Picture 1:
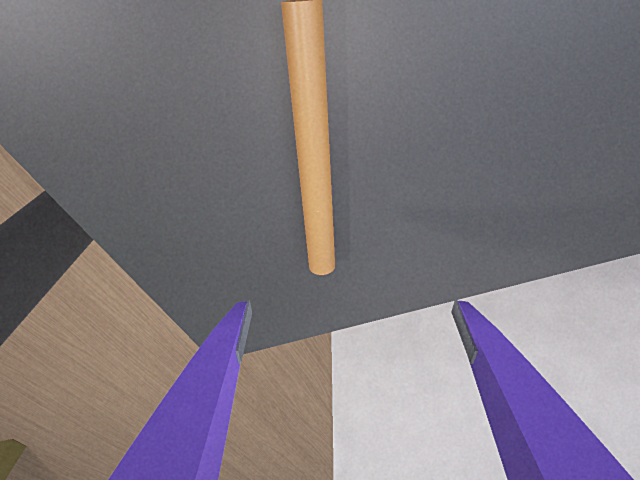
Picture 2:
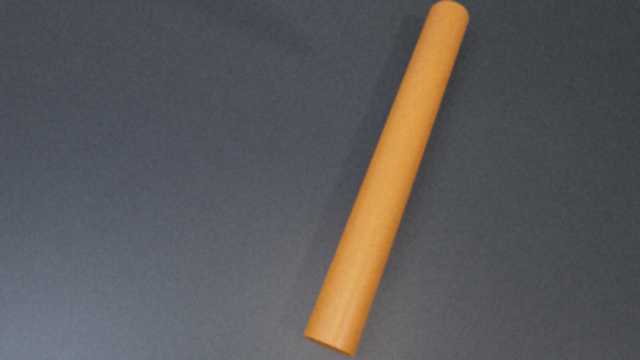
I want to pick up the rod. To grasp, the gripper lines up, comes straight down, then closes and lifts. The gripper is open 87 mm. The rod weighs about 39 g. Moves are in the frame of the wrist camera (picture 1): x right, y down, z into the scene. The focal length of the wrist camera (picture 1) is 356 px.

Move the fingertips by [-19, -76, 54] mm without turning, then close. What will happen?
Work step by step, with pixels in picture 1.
Open fingertips: [237, 159] and [385, 157]
Their height above the table: 8 mm
Way in: clear.
The fingers overlap it by 11 mm from their tips.
Width at the pads: 18 mm
Once gripped, the pads press on it head-on.
Weight: about 39 g
Center of mass: [314, 163], 3 mm horizontally from the middle of where it's gripped
The pads can hold that.
Answer: It's held firmly, and lifts cleanly.
